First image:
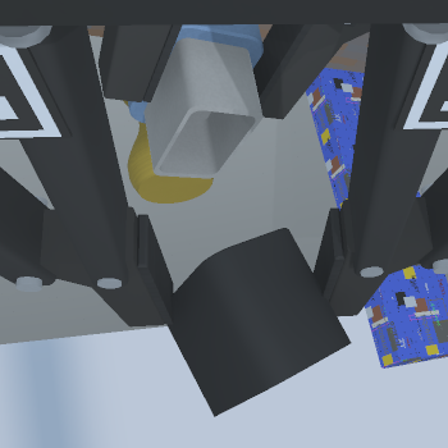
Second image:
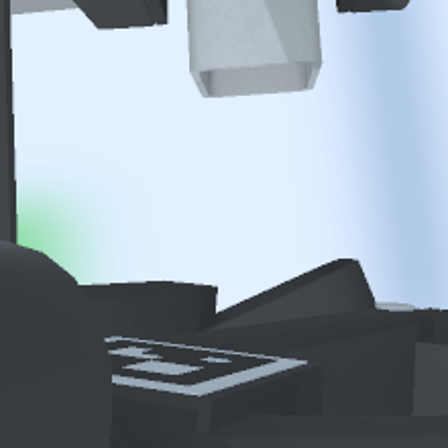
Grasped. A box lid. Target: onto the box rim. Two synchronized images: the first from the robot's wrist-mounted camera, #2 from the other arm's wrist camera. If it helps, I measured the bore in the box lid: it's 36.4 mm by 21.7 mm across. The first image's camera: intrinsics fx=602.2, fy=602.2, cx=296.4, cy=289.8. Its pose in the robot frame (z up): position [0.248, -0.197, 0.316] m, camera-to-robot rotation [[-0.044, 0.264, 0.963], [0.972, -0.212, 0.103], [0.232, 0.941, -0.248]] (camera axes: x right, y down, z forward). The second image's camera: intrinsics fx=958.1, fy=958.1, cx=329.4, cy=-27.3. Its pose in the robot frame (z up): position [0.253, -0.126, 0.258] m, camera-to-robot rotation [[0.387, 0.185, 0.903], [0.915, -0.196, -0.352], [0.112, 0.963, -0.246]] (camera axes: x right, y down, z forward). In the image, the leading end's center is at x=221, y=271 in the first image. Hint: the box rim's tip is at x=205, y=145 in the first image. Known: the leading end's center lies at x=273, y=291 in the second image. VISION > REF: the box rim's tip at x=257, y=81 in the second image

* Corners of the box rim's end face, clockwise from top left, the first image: x=191, y=103, x=266, y=112, x=216, y=179, x=150, y=175
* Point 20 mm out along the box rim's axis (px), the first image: x=218, y=214
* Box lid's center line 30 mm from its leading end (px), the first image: x=275, y=373
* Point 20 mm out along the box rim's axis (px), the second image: x=265, y=205
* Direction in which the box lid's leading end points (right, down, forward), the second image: [-0.39, -0.89, 0.23]
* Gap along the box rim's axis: 0.0335 m
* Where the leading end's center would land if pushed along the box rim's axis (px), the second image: x=260, y=85
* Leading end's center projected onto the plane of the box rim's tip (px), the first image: x=200, y=156
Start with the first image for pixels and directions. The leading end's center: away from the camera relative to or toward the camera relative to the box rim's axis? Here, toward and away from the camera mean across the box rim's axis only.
Away
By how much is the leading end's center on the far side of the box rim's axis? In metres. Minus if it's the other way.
0.0053
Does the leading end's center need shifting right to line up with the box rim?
Yes
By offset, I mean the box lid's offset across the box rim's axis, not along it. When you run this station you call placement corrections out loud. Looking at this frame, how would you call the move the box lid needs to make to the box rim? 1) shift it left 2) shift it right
2
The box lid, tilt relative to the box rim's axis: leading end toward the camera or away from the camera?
Toward
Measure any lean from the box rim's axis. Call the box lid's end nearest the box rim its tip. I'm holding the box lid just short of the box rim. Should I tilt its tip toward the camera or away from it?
Away from the camera.
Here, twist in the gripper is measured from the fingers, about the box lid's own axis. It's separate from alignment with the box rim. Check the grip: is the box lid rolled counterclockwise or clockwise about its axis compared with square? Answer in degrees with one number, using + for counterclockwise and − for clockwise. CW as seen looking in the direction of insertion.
-28
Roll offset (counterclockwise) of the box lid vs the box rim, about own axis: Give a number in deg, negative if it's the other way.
-1
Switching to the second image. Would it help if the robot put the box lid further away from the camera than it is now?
No
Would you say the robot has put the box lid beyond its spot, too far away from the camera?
Yes
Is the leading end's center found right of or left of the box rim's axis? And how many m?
Right, 0.0005 m
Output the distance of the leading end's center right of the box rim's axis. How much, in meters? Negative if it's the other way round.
0.0005
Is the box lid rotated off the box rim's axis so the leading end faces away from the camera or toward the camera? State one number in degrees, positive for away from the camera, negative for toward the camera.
1
